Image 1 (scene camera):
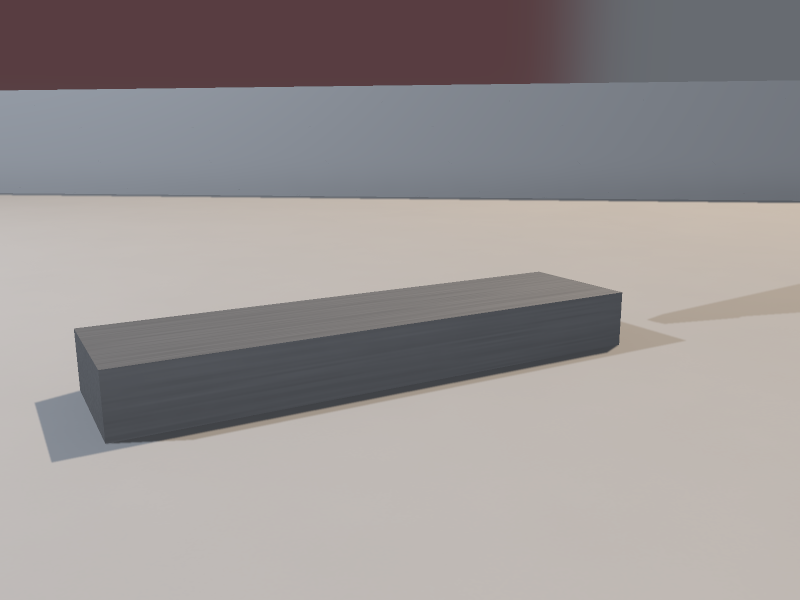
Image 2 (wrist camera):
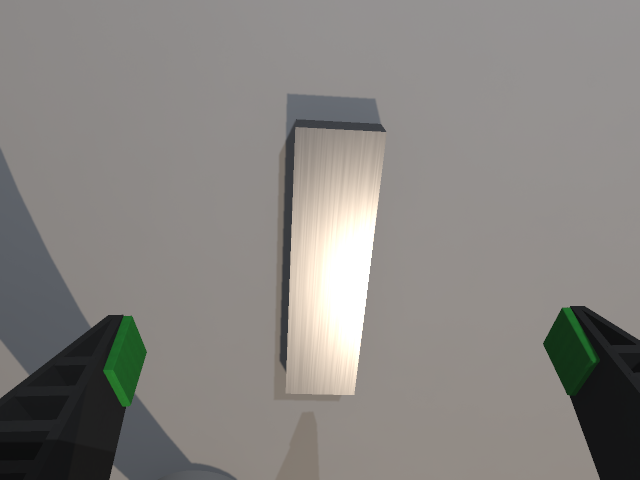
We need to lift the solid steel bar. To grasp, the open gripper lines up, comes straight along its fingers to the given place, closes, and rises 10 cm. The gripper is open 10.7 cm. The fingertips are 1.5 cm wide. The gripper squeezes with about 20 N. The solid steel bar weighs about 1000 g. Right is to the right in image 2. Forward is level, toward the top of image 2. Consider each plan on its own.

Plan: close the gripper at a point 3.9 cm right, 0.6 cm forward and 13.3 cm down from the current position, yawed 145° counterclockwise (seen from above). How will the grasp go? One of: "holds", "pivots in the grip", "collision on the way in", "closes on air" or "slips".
slips

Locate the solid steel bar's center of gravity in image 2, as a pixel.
(328, 272)

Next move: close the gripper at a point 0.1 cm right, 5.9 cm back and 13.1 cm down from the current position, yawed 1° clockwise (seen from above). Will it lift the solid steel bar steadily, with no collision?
Yes.

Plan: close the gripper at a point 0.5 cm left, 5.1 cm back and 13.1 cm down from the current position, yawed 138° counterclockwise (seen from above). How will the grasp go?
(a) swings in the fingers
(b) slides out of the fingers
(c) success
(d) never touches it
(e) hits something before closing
b

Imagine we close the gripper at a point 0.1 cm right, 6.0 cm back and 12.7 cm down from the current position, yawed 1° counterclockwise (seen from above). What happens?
It's held firmly, and lifts cleanly.

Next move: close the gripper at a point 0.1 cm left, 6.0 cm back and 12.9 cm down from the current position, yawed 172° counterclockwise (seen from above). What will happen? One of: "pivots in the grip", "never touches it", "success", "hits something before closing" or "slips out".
success
